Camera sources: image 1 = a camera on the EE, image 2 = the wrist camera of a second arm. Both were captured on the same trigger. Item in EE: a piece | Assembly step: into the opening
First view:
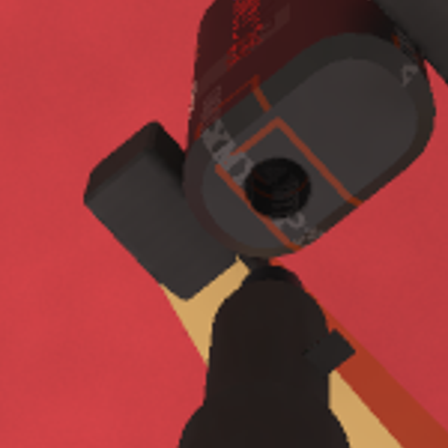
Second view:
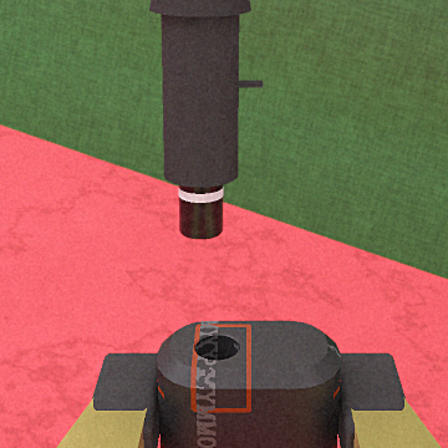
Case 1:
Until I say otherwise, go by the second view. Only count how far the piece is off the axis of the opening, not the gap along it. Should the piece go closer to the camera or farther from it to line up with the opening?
Farther
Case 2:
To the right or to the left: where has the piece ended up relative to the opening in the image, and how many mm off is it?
To the left, 2.0 mm
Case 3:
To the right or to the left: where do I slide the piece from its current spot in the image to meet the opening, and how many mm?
To the right, 2.0 mm
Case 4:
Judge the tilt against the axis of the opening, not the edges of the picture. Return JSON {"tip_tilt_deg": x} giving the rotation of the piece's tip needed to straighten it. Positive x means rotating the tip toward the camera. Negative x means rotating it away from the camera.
{"tip_tilt_deg": -3}
